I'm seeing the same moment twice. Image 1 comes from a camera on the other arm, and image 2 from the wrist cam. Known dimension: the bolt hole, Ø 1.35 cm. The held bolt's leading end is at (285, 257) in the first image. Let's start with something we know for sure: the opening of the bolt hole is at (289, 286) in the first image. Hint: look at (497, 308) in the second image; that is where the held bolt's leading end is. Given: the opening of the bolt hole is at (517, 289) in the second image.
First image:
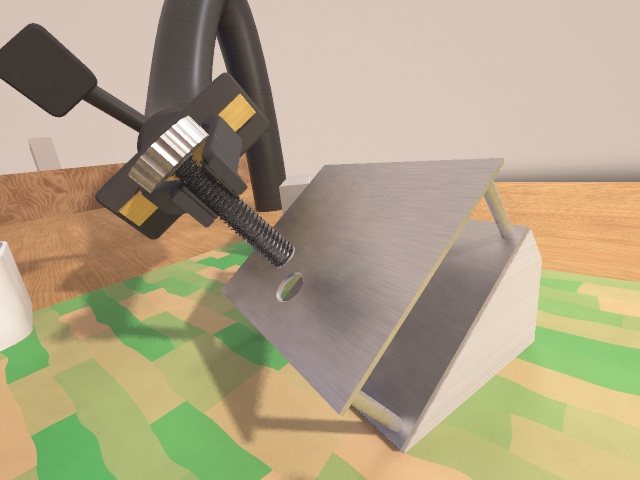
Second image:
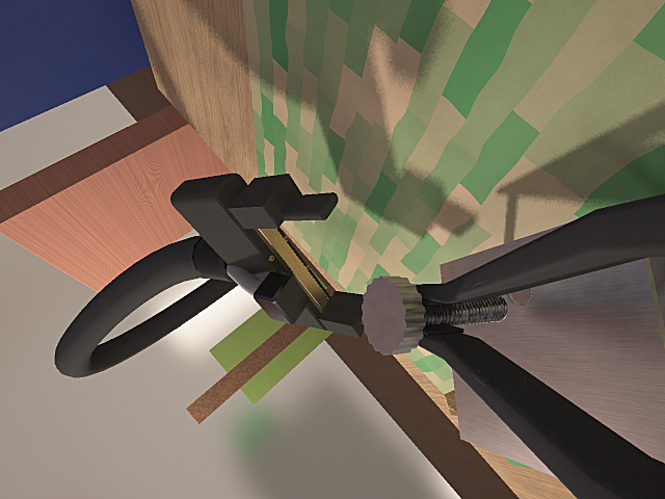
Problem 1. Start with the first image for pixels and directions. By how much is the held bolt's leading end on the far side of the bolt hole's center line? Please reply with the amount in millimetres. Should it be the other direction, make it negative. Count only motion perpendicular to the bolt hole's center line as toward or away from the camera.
-0.5
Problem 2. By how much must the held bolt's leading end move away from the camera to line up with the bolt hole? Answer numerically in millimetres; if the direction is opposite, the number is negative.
+0.5
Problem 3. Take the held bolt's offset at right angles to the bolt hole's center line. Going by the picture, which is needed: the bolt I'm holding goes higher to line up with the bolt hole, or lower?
lower
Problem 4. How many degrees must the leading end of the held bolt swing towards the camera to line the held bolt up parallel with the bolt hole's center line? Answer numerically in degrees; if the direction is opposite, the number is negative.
-9
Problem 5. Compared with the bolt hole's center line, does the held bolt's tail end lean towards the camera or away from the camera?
away
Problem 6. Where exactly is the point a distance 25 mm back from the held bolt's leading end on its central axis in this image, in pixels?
(240, 218)
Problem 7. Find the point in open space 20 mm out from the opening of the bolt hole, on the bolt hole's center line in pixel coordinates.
(258, 260)
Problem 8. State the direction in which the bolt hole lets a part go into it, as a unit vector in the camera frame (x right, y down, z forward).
[0.59, 0.61, 0.53]
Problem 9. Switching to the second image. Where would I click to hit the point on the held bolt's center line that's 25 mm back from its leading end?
(455, 310)
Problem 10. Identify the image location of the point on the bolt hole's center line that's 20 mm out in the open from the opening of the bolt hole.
(481, 290)
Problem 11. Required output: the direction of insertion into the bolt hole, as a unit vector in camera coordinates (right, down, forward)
[0.95, 0.00, 0.31]
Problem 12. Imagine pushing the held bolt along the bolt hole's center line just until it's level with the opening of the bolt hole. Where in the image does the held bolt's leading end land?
(518, 307)
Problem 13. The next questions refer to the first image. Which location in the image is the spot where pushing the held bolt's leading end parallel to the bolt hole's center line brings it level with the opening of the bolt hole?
(302, 273)
